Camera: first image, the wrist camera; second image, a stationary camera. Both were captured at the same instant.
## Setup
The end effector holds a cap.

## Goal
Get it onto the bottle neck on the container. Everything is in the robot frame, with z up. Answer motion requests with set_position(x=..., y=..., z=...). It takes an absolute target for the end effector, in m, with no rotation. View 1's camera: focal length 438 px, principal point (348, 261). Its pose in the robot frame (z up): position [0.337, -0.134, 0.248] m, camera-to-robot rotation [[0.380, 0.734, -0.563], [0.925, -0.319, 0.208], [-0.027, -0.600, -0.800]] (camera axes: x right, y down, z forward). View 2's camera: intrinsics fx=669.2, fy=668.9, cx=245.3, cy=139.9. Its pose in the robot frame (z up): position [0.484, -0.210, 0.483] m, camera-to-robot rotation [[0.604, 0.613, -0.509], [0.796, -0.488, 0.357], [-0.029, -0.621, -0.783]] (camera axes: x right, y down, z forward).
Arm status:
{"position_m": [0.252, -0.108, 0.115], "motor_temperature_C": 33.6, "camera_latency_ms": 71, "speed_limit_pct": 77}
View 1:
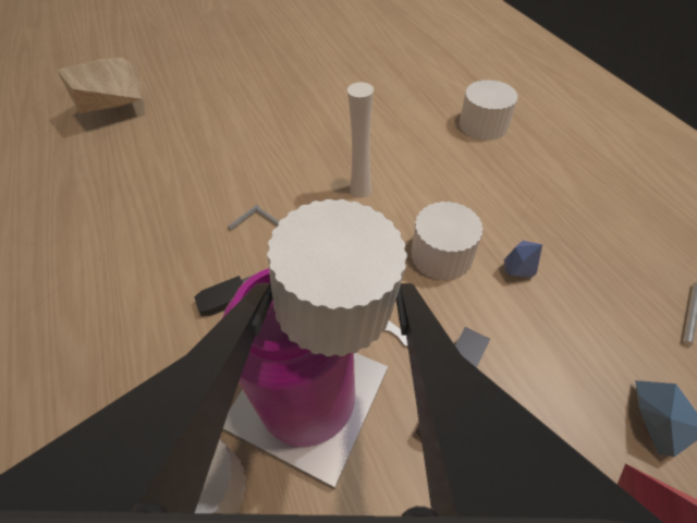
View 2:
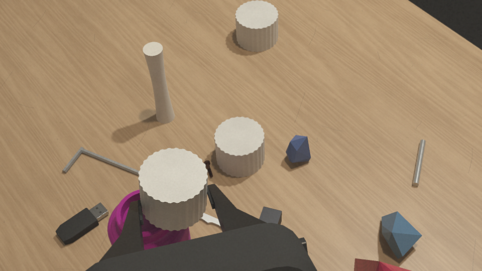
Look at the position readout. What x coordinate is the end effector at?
0.252
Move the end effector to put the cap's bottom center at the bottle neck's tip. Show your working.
Now at [0.252, -0.108, 0.115]
Move by [-0.010, -0.018, -0.005]
x: 0.252 - 0.010 = 0.242
y: -0.108 - 0.018 = -0.126
z: 0.115 - 0.005 = 0.110
Answer: set_position(x=0.242, y=-0.126, z=0.110)
